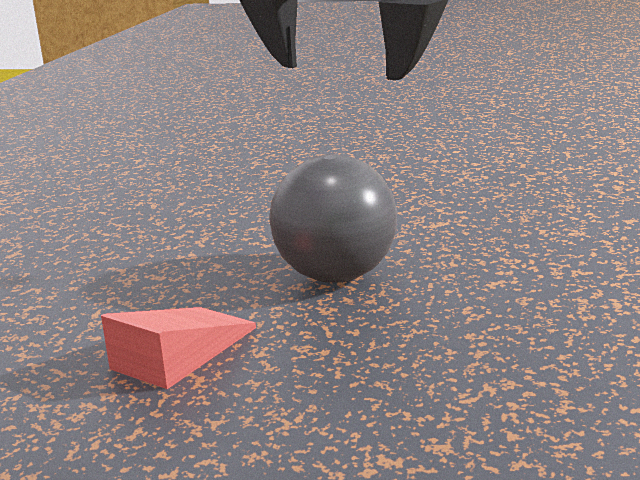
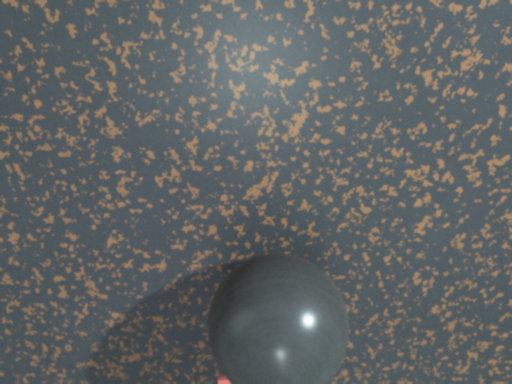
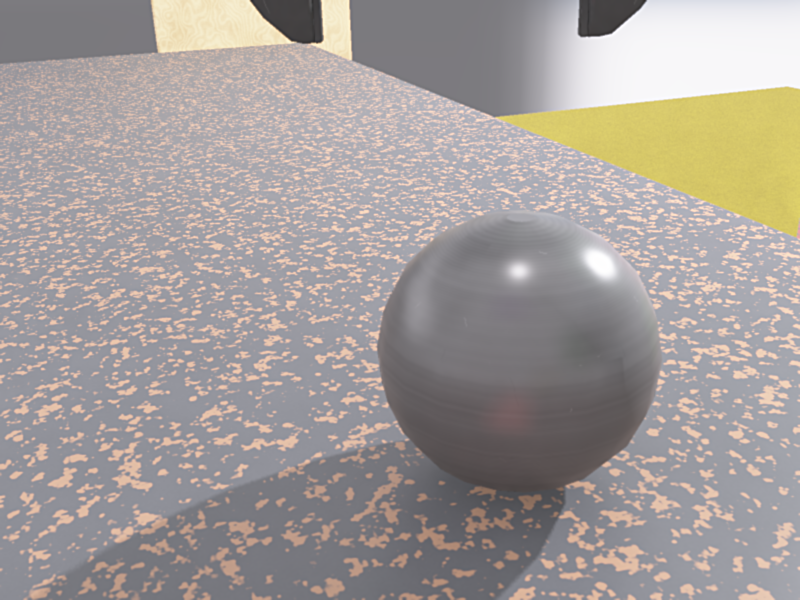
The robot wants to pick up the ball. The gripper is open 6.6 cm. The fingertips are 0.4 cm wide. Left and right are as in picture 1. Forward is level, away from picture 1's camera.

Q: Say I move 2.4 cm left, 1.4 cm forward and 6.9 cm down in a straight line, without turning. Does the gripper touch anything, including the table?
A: Yes.
